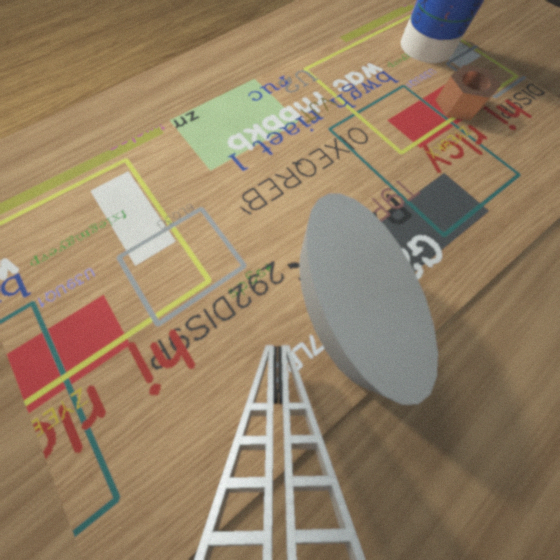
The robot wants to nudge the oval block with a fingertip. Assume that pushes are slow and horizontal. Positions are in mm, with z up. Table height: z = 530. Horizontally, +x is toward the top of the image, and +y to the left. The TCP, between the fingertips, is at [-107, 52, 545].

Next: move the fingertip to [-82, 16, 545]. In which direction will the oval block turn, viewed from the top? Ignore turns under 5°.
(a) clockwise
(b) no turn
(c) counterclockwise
b

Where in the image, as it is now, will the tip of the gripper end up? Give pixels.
[345, 298]

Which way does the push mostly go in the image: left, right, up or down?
right

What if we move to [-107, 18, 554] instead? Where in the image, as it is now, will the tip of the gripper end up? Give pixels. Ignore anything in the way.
[351, 348]

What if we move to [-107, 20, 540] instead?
[340, 349]
